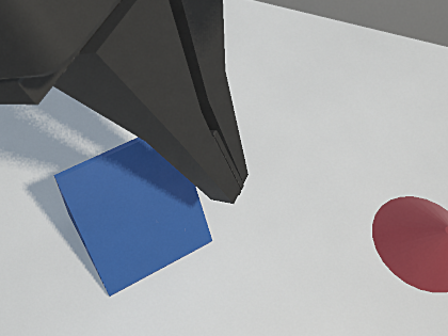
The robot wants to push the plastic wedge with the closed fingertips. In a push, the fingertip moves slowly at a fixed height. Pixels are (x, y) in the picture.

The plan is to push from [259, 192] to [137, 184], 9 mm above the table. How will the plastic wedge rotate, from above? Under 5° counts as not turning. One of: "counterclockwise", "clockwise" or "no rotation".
counterclockwise
